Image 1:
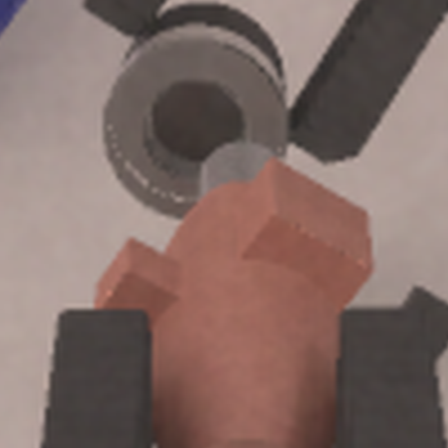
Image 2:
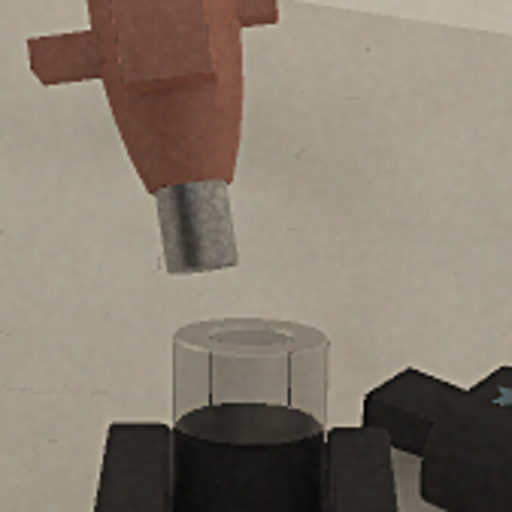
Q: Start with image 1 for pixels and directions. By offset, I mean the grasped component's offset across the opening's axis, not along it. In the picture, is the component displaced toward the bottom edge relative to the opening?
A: Yes
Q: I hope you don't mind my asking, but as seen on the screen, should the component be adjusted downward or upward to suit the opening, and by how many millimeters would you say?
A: Upward, 3.3 mm
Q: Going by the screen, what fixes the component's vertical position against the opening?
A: Bring it higher
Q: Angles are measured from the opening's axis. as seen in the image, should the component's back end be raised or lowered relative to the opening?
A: it should be raised.
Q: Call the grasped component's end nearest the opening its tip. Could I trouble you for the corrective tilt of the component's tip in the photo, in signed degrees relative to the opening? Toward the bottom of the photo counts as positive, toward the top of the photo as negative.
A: +17.8°
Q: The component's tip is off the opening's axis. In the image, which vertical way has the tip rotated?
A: Up
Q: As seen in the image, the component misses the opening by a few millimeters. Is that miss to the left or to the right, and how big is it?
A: To the right, 4.5 mm
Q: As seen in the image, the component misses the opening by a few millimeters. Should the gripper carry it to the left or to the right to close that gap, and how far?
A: To the left, 4.5 mm
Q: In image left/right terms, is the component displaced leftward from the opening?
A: No
